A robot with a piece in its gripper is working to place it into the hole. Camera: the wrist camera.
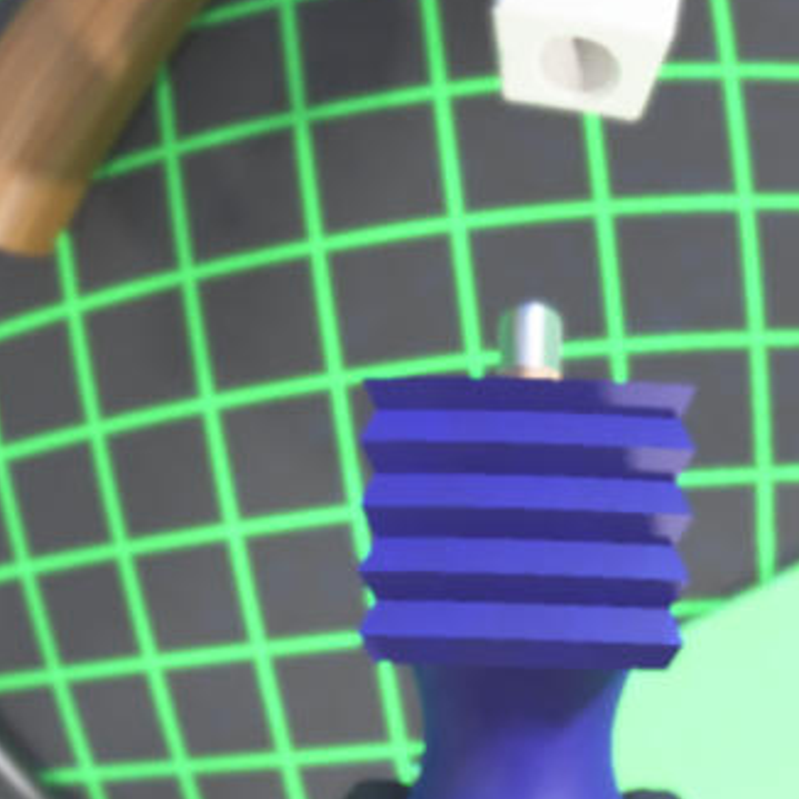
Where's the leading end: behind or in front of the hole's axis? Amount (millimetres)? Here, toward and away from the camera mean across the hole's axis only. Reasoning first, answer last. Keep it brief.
Leading end at (530, 322), hole at (575, 71)
Gap along the axis ≈ 22.0 mm
Pushed straight in, it lands at (573, 78)
Its miss has a component of 7.6 px away from the viewer
Scale that way ≈ 4.08 px/mm
Offset = 7.6 / 4.08 = 1.9 mm
=> 1.9 mm behind
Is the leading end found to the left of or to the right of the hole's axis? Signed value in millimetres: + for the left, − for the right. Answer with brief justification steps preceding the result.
Leading end at (530, 322), hole at (575, 71)
Gap along the axis ≈ 22.0 mm
Pushed straight in, it lands at (573, 78)
Its miss has a component of 0.7 px to the left
Scale that way ≈ 12.37 px/mm
Offset = 0.7 / 12.37 = 0.1 mm
=> 0.1
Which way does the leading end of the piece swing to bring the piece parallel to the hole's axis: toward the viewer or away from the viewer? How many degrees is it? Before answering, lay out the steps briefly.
If it were straight, the piece would be seen about 85° from end-on
It's seen about 78° from end-on
Its back end leans 85 - 78 = 7° toward the viewer, so its leading end points away from the viewer
=> 7° toward
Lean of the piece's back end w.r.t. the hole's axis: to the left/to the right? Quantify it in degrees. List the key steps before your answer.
Leading end at (530, 322)
30 mm back along its center line: (520, 681)
If it were straight, that would be at (474, 665)
The difference has a component of 46.5 px to the right
At about 11.6 px/mm, that's 46.5 / 11.6 = 4.0 mm
Its back end leans asin(4.0 / 30) = 8° that way, so its leading end points to the left
=> 8° right
